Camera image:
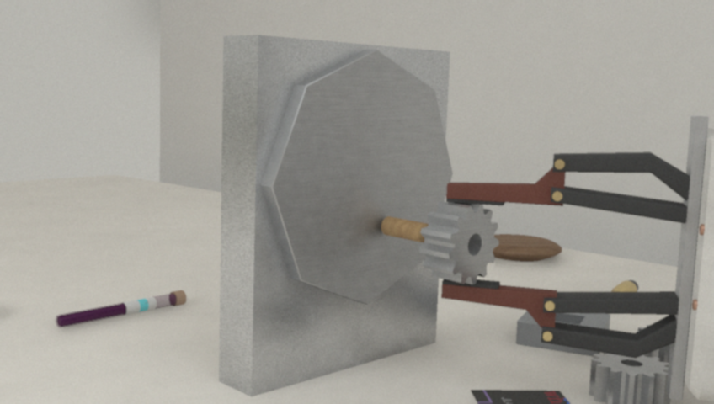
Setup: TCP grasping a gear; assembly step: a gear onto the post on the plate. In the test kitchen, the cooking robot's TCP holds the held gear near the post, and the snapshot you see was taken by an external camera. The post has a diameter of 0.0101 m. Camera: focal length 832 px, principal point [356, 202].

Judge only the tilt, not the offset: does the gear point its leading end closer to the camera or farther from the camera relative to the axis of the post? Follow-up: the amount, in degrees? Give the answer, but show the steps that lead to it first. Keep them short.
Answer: Leading end at [445, 238]
10 mm back along its center line: [461, 241]
If it were straight, that would be at [461, 241]
The difference has a component of 0.0 px farther from the camera
At about 1.23 px/mm, that's 0.0 / 1.23 = 0.0 mm
Its tail end leans asin(0.0 / 10) = 0° that way
Answer: 0°
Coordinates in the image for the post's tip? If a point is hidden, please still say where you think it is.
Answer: [427, 233]
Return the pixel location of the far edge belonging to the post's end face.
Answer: [431, 234]
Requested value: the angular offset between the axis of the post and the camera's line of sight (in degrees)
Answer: 51
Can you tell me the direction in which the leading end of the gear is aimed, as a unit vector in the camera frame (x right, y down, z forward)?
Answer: [-0.70, -0.12, 0.70]
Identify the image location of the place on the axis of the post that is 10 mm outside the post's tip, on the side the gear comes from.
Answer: [442, 236]
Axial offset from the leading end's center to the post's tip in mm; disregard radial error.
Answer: 12.2 mm
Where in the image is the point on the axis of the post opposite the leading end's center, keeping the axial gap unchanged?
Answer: [446, 237]
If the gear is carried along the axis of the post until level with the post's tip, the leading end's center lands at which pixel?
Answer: [426, 235]
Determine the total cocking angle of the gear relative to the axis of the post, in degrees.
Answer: 0
